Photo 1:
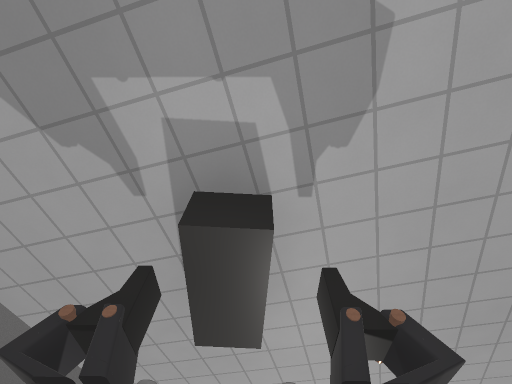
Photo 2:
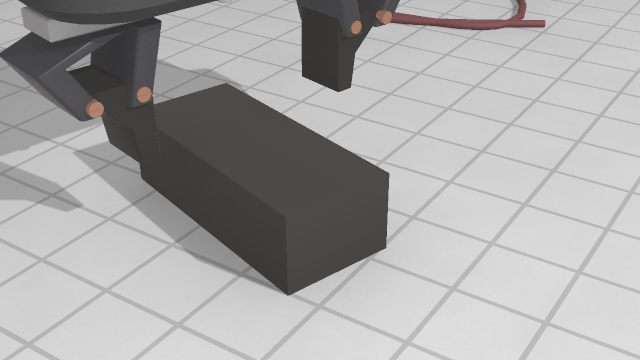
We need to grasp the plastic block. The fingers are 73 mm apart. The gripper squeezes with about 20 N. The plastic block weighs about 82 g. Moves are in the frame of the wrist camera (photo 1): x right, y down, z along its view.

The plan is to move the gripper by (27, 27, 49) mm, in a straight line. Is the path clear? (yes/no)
no

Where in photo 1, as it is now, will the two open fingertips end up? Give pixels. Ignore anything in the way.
(228, 294) and (340, 296)

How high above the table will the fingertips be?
0 mm

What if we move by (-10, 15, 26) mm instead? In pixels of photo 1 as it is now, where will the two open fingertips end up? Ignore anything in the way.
(158, 290) and (288, 292)

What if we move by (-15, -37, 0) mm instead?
(123, 200) and (284, 201)

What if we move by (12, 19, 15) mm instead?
(193, 307) and (335, 309)

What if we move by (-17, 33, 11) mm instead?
(131, 339) and (278, 342)

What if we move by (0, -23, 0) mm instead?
(157, 231) and (319, 232)
